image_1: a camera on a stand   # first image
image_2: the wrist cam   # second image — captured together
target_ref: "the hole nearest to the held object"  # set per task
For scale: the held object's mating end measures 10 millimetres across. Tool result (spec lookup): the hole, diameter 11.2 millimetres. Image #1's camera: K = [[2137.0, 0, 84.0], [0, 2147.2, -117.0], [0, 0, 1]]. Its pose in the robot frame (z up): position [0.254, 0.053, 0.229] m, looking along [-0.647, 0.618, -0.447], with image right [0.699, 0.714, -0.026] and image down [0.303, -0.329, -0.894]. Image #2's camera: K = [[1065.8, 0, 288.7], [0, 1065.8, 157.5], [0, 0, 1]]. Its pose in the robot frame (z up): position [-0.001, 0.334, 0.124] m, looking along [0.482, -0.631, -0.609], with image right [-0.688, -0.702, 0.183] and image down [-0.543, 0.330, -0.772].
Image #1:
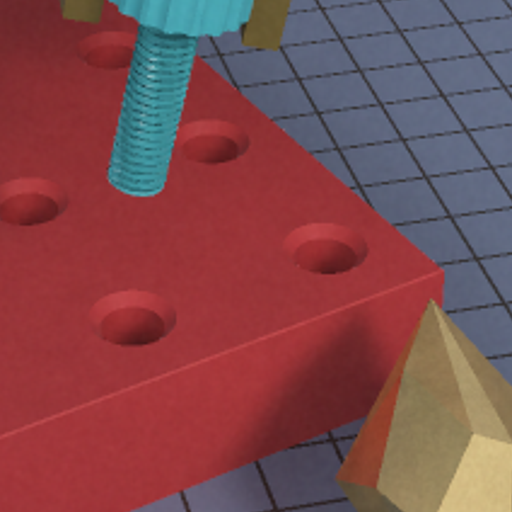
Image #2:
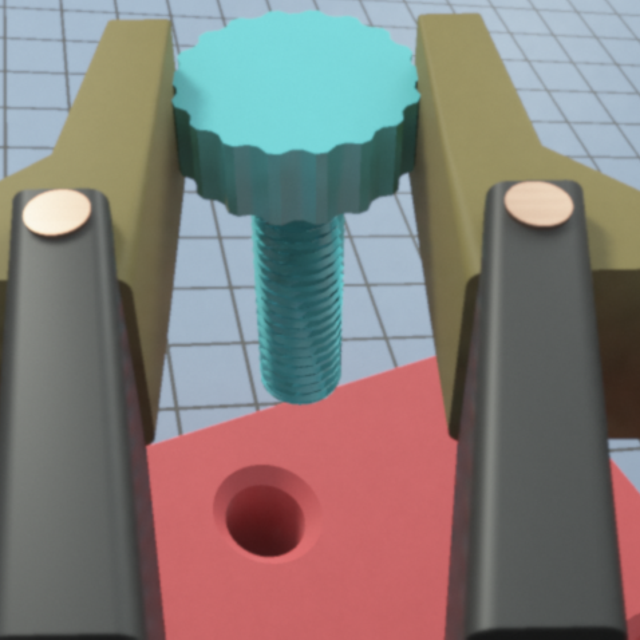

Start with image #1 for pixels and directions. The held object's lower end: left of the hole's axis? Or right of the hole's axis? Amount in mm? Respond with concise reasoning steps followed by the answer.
Tip at (135, 180), hole at (132, 317)
Gap along the axis ≈ 28.3 mm
Pushed straight in, it lands at (137, 318)
Its miss has a component of 5.6 px right
Scale that way ≈ 5.83 px/mm
Offset = 5.6 / 5.83 = 1.0 mm
Final answer: Right, 1.0 mm

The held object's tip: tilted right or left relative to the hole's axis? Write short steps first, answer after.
Tip at (135, 180)
30 mm back along its center line: (170, 24)
If it were straight, that would be at (132, 23)
The difference has a component of 37.9 px right
At about 6.27 px/mm, that's 37.9 / 6.27 = 6.0 mm
Its top leans asin(6.0 / 30) = 12° that way, so its tip points left
Final answer: Left
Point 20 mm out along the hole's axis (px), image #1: (130, 221)
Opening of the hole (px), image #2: (268, 511)
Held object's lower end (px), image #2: (300, 374)
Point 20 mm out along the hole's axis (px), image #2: (295, 420)
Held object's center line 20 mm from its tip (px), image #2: (298, 254)
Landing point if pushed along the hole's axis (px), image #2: (261, 509)

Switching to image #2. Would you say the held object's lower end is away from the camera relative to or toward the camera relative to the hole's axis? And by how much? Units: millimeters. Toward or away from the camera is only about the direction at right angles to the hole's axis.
0.0 mm

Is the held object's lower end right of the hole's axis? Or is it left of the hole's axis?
Left

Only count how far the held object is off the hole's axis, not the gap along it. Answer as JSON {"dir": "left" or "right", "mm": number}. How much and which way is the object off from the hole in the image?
{"dir": "left", "mm": 1.0}
